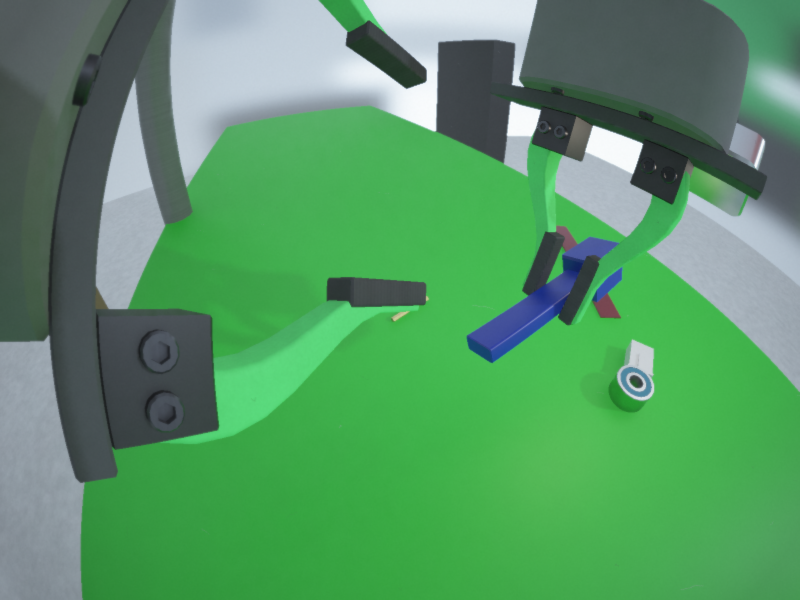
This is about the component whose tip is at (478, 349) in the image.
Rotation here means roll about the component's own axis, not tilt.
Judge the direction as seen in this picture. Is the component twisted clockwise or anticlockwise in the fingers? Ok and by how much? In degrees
anticlockwise, 18°

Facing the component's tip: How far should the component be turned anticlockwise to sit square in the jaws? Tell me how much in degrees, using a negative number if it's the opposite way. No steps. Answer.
-18

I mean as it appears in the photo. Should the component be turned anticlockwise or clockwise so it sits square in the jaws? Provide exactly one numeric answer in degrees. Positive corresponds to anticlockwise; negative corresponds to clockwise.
-18

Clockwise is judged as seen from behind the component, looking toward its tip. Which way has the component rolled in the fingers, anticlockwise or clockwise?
clockwise
